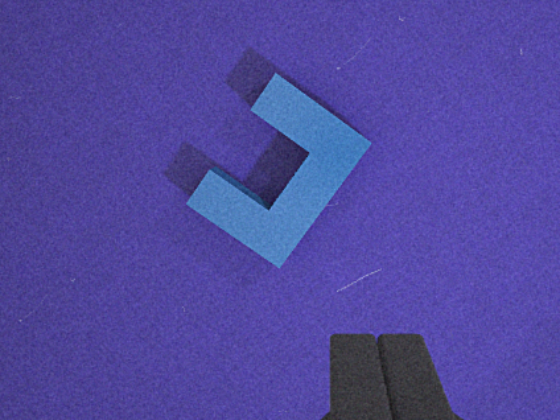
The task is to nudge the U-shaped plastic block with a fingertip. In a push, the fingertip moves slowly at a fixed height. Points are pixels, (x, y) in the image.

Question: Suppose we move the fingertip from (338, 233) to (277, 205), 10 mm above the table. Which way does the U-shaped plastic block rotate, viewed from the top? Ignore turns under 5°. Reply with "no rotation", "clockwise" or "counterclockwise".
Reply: clockwise

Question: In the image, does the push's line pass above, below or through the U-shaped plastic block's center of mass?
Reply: Below it

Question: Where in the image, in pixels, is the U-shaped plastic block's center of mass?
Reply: (285, 177)
